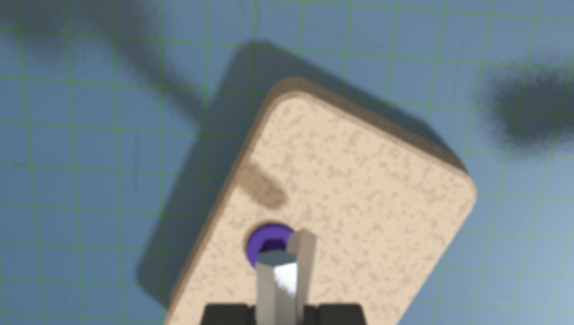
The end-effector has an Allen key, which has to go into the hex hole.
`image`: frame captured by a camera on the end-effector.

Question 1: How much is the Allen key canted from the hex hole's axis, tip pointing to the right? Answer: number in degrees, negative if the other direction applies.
6.1
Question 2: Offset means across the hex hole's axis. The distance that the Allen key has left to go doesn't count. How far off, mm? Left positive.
-6 mm
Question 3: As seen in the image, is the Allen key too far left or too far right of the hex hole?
Too far right
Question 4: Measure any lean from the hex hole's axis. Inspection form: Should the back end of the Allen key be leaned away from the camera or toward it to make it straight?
The back end should be leaned 3.4° away from the camera.
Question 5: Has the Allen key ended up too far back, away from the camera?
No
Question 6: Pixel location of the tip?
(303, 241)
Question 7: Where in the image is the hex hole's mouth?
(274, 252)
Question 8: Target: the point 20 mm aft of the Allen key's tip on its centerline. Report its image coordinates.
(295, 283)
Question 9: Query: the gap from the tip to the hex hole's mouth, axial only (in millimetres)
7 mm
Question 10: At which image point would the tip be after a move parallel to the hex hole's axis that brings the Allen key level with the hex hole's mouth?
(302, 227)
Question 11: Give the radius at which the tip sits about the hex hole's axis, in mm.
8 mm
